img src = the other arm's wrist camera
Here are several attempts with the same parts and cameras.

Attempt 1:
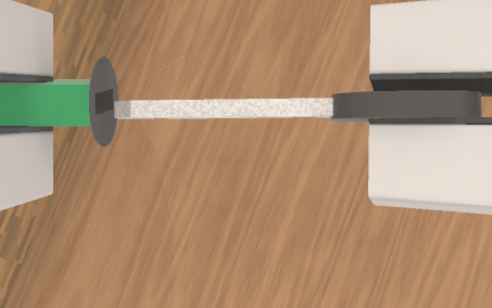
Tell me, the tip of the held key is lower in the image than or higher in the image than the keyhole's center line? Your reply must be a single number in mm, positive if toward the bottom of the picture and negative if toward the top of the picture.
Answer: 1.3

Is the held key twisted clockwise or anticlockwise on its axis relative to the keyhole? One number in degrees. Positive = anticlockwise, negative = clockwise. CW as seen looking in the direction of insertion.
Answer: -8

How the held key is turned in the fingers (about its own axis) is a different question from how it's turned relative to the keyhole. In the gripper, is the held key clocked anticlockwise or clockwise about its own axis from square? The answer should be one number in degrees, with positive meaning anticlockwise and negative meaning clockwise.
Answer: 9

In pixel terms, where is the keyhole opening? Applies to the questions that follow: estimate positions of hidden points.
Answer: (104, 101)

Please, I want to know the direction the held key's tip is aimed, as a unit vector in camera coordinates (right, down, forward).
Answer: [-0.96, 0.01, 0.28]

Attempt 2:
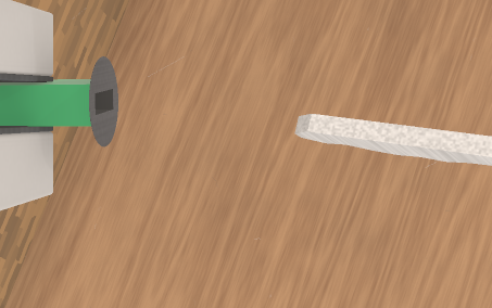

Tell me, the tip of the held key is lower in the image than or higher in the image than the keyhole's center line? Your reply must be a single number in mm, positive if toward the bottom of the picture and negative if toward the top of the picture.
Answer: 3.7

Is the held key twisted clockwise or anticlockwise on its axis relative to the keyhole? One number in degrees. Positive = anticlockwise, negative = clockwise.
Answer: -20

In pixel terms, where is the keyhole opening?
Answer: (104, 101)

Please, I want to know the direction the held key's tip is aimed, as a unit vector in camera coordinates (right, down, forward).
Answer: [-0.76, -0.11, 0.64]
